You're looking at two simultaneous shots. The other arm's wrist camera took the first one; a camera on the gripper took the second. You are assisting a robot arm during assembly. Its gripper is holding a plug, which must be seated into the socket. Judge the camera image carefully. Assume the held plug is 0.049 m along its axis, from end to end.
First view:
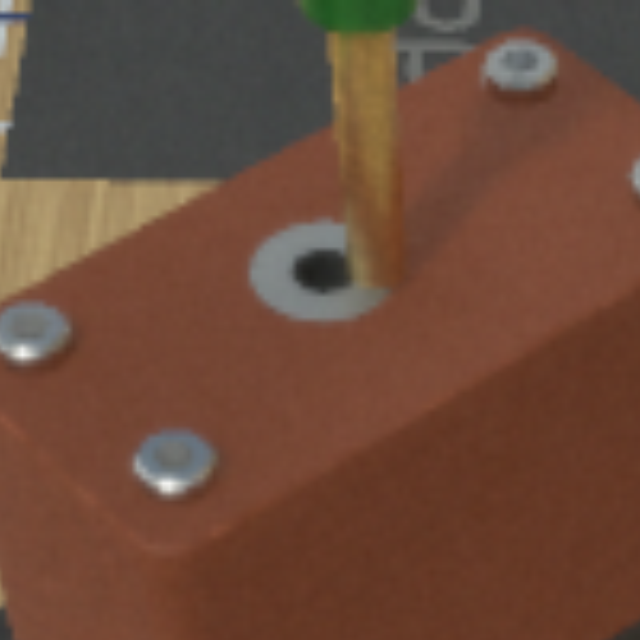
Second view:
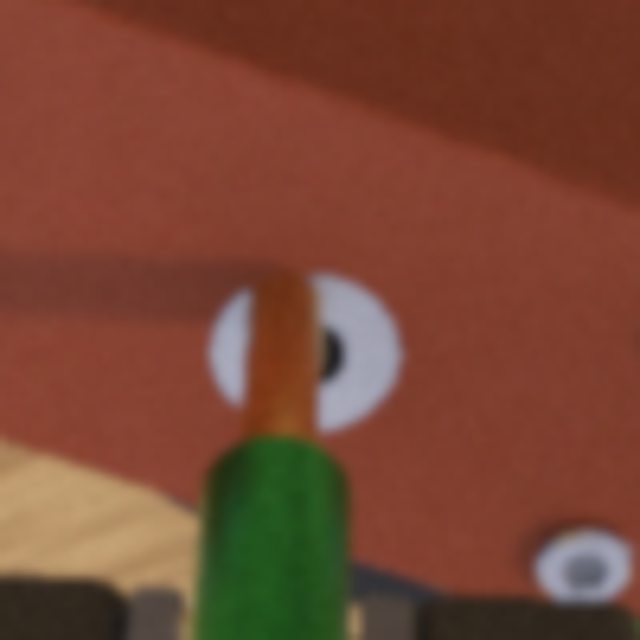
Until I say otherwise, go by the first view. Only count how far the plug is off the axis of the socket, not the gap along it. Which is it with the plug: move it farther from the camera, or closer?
Move it farther from the camera, 1 mm.
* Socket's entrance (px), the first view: (324, 271)
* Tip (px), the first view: (377, 277)
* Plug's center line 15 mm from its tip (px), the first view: (362, 49)
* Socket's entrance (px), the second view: (305, 354)
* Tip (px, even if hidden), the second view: (285, 297)
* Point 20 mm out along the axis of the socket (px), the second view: (297, 580)
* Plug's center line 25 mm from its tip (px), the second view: (272, 585)
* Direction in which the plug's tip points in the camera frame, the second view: [0.07, -0.63, 0.77]
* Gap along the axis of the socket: 0 mm
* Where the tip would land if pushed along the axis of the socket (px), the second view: (285, 296)
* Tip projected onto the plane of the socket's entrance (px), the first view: (378, 279)
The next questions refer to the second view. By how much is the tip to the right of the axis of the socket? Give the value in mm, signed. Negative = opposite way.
-1
